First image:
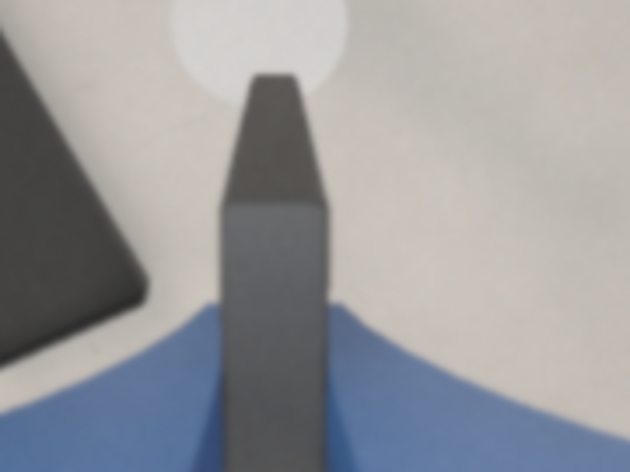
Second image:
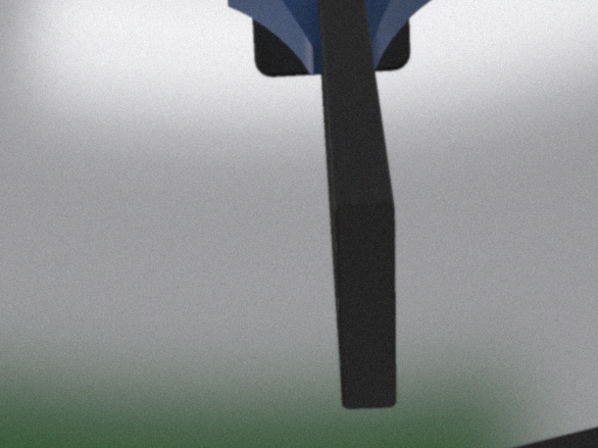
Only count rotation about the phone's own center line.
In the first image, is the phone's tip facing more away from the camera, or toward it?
Away
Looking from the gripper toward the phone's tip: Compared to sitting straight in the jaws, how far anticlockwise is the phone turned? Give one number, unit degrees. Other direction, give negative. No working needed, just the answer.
0.0
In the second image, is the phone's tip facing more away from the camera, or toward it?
Toward
